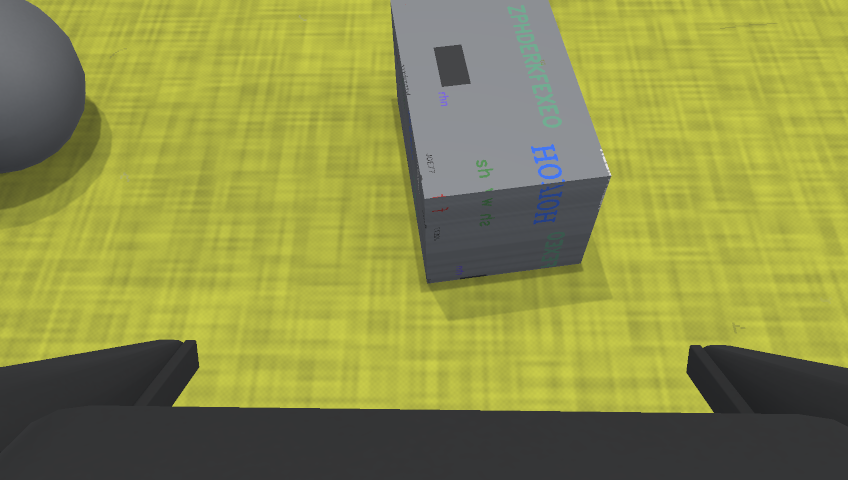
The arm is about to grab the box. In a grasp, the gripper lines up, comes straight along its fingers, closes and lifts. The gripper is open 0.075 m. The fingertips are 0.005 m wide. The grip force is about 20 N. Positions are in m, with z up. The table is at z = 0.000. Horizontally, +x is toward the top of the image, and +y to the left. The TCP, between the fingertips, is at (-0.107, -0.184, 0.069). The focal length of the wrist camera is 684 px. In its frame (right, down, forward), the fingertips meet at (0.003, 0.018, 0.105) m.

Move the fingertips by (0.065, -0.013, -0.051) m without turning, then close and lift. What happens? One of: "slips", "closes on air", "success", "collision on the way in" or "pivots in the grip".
success
